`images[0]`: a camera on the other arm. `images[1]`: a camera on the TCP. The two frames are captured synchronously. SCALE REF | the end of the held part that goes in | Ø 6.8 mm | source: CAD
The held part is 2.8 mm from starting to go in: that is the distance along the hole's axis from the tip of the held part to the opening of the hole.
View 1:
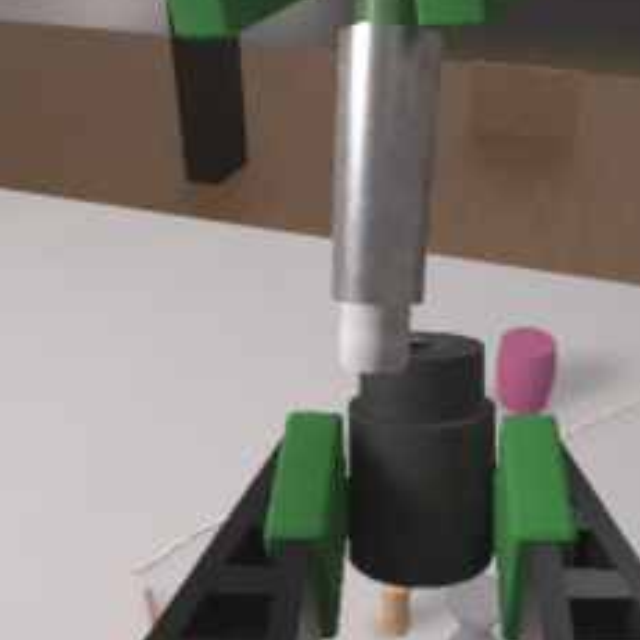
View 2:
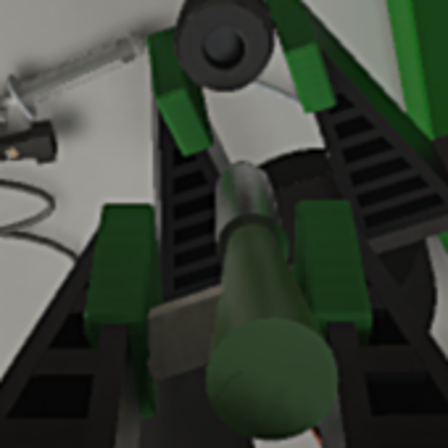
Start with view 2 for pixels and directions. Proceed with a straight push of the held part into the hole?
No. Tilt the held part's back end 5° further from the camera, pivoting on its tip. Shift the held part 2.2 mm to the left and 23.1 mm nearer to the camera. Then slide it straight in.

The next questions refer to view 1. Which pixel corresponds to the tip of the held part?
(373, 366)

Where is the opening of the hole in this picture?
(422, 344)

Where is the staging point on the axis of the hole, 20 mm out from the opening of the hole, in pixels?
(423, 185)

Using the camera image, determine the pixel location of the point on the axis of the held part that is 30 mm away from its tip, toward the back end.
(389, 60)

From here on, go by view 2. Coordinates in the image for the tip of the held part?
(241, 178)

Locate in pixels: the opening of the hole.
(224, 48)

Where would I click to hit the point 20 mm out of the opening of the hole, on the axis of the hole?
(224, 76)

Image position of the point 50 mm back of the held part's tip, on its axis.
(261, 307)

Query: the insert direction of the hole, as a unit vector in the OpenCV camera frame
[0.02, -0.21, 0.98]

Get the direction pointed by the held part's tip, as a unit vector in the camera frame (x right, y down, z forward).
[0.00, -0.13, 0.99]

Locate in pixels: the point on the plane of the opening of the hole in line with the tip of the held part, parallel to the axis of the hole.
(241, 172)

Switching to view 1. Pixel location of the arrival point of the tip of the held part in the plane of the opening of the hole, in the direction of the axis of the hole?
(373, 394)

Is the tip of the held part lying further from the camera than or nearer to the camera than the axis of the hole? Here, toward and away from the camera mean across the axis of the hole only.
nearer

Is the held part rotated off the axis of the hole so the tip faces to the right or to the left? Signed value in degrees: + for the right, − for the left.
-3

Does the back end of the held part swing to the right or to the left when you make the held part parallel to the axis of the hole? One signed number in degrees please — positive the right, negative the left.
-3
